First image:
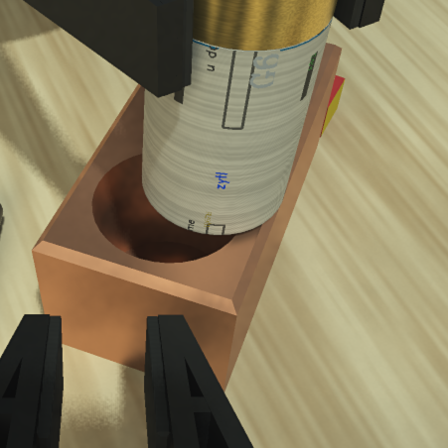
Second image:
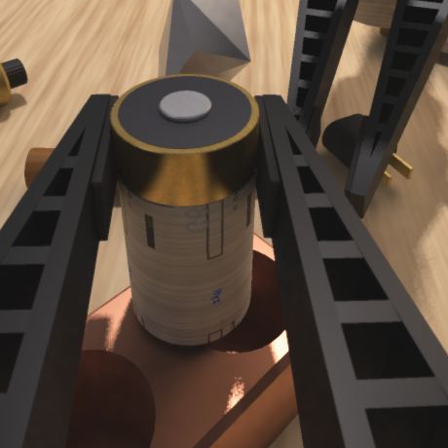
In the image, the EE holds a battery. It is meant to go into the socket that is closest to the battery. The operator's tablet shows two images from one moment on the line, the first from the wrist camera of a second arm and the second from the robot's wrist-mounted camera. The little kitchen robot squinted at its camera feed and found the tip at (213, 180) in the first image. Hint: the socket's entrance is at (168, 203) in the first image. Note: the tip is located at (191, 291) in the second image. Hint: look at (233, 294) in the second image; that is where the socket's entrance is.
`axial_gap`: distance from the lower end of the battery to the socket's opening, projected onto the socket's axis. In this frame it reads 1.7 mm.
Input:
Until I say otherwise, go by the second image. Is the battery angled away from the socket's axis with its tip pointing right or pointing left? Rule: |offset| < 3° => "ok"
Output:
ok
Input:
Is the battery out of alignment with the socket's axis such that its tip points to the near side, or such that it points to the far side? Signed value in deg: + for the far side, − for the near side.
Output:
-2
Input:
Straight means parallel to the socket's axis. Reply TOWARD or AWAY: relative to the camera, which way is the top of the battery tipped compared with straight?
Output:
AWAY
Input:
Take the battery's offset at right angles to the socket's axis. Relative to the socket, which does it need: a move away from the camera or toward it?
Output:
away
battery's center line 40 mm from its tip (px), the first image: (236, 28)
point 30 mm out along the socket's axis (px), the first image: (172, 96)
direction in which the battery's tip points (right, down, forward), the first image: [-0.04, 0.57, 0.82]
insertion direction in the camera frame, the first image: [-0.01, 0.59, 0.81]
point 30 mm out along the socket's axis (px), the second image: (237, 218)
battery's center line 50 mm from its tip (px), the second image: (186, 147)
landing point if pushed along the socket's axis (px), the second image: (191, 295)
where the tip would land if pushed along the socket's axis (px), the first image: (212, 186)
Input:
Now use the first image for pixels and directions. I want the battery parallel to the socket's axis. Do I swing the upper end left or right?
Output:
left
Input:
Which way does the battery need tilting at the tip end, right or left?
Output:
Right
